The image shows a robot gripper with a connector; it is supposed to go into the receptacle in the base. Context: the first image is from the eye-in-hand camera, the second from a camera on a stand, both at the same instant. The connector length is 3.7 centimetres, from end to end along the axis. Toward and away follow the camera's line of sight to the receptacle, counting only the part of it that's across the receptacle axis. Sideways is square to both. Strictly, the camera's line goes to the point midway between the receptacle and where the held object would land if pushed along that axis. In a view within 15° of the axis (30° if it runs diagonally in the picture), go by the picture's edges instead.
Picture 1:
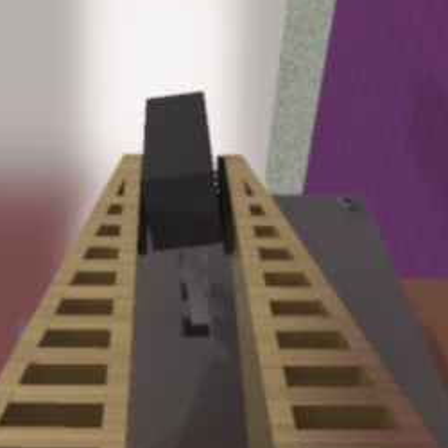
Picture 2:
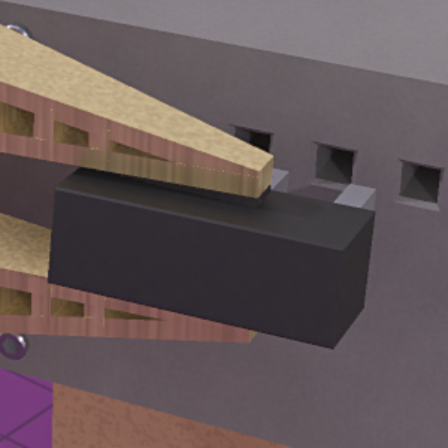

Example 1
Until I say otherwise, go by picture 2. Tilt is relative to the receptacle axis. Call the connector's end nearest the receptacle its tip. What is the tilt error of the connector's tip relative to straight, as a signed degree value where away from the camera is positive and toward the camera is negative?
+8°
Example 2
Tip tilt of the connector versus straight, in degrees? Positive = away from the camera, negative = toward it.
+8°
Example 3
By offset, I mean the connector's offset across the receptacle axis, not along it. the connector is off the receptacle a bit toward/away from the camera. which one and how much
away, 3.2 mm
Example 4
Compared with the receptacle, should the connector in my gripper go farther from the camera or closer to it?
It should go closer to the camera.
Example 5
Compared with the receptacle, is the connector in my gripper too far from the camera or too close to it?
It's too far from the camera.
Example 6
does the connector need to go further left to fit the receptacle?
no
